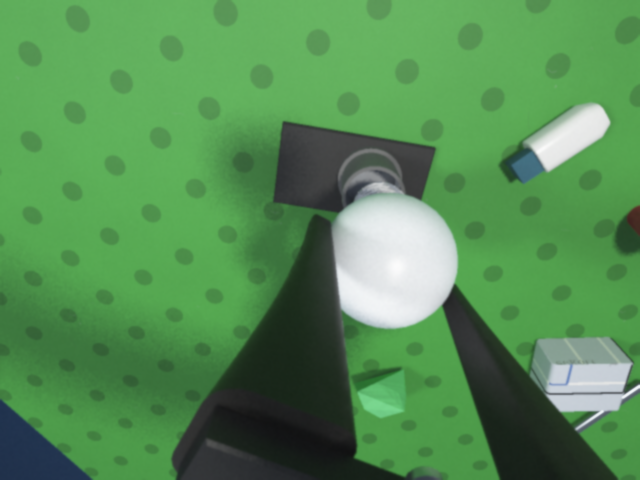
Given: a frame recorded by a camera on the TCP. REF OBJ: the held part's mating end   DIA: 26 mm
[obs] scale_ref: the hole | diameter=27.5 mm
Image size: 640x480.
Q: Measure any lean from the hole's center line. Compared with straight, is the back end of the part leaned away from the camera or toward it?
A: Toward the camera
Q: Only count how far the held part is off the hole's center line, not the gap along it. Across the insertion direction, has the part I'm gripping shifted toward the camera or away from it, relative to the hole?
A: It has shifted away from the camera.
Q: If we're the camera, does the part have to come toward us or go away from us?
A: toward us
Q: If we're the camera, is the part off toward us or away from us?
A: away from us
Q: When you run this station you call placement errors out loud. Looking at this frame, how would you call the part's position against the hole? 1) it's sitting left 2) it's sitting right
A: 2
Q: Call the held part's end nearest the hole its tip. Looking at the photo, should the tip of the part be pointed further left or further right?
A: It should be pointed further left.
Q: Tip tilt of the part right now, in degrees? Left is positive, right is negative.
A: -2°
